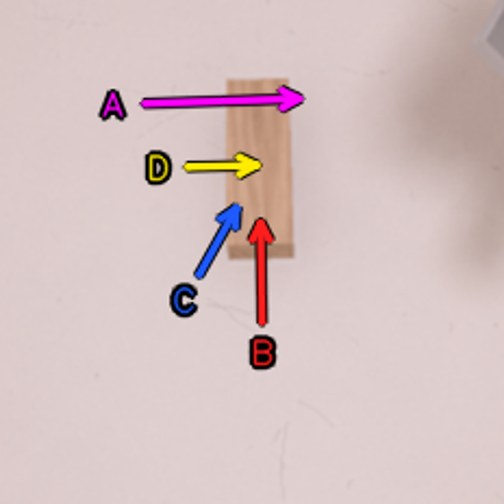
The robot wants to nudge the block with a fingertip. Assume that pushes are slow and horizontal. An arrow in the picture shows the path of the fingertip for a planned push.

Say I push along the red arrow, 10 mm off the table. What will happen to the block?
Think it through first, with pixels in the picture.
The push goes from [262, 322] to [260, 222].
In the picture, it goes mostly up.
The center of mass is at [259, 167].
The push's line passes through the center of mass.
Pushing up, through the center of mass, slides it with almost no turn.
Answer: It slides along with almost no turn.
